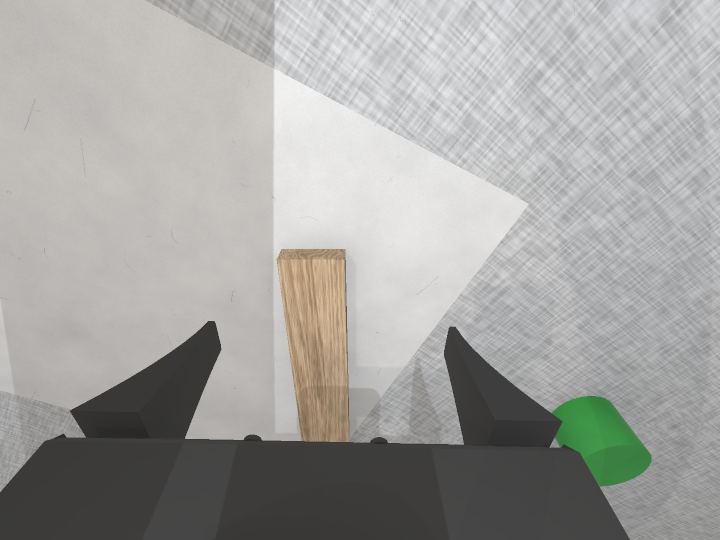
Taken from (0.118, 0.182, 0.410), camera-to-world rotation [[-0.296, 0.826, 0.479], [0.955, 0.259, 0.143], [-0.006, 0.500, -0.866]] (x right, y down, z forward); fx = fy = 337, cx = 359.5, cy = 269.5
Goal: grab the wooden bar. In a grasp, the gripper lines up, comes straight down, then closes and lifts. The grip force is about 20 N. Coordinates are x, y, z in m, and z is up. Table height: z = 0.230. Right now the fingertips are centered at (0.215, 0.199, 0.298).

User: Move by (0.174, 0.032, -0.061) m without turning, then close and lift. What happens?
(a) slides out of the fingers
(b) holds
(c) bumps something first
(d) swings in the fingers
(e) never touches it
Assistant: b

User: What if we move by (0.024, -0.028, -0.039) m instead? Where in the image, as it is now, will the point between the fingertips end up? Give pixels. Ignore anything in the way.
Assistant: (277, 310)

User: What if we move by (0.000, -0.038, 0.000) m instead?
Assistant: (244, 316)

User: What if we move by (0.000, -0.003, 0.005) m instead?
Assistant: (324, 344)

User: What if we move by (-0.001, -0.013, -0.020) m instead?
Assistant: (310, 302)

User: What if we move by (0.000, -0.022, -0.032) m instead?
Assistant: (295, 284)

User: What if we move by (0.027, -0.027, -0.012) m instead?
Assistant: (268, 349)

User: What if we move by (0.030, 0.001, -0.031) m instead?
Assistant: (325, 338)

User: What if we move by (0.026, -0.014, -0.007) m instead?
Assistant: (292, 361)
